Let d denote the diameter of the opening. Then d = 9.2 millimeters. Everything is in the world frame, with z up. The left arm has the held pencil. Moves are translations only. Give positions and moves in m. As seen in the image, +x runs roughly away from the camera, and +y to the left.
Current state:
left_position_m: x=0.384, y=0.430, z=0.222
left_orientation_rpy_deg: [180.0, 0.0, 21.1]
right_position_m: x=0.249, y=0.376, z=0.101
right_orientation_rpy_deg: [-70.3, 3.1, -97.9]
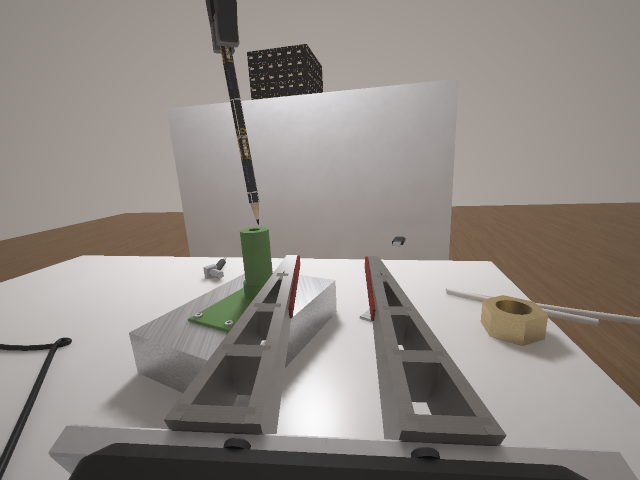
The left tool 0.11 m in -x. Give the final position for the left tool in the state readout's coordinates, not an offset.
x=0.274, y=0.430, z=0.222
